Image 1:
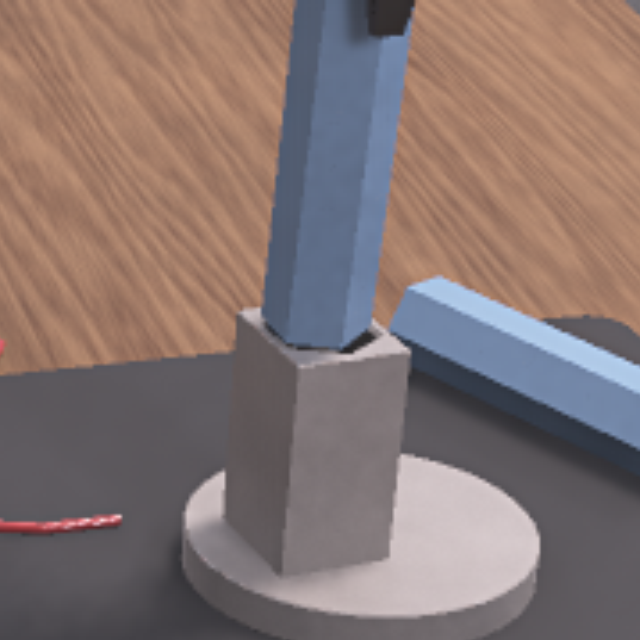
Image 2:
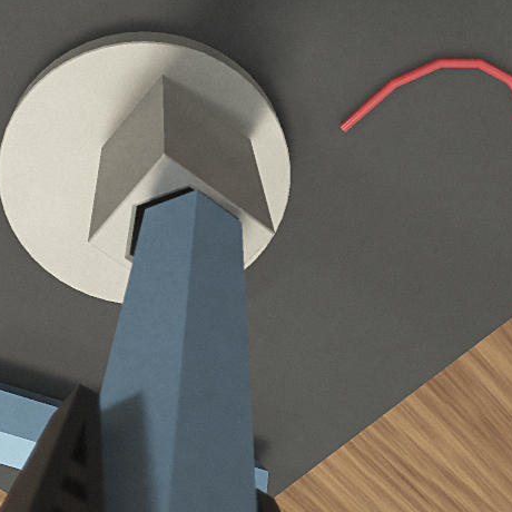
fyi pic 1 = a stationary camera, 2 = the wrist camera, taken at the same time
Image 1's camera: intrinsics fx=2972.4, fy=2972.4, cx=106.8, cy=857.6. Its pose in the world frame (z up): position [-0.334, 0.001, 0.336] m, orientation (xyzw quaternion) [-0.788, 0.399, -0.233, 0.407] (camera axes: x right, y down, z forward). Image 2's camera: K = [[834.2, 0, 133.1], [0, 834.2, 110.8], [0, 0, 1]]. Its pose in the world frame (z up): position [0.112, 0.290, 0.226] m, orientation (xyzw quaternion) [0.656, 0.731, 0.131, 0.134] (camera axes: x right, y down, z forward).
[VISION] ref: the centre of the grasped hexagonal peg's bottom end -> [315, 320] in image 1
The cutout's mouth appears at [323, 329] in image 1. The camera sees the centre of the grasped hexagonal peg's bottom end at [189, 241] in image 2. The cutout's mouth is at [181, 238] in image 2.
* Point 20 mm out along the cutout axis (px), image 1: [330, 245]
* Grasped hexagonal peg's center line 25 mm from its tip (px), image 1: [327, 221]
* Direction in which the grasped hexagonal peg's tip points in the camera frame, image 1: [-0.06, 0.74, 0.67]
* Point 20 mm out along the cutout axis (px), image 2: [183, 289]
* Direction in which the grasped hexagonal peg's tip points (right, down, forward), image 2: [0.10, -0.26, 0.96]
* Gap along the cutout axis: 1.7 mm
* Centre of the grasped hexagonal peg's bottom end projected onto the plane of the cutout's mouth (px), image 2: [189, 237]
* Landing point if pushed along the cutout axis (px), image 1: [315, 328]

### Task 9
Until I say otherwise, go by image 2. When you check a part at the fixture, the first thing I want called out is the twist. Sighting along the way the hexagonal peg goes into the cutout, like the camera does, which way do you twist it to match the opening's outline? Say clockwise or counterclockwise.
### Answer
clockwise

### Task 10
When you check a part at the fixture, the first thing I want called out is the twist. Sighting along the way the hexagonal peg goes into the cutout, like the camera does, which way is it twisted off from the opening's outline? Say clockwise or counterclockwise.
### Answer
counterclockwise

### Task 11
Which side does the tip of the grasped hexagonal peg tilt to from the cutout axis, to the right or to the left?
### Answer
Right

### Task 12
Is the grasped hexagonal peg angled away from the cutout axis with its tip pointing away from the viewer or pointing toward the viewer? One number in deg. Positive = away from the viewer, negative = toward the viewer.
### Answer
7

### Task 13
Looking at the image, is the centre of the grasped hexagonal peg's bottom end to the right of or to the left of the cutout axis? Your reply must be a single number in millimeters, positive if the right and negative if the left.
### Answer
1.9

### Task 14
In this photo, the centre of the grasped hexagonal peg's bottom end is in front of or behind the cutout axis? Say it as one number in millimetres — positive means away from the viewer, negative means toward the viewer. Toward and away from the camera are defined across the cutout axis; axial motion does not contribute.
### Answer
-0.1

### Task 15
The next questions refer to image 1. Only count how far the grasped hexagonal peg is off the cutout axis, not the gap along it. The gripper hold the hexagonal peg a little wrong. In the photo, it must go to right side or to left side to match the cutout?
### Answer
Right side

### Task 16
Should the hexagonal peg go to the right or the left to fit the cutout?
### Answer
It should go to the right.
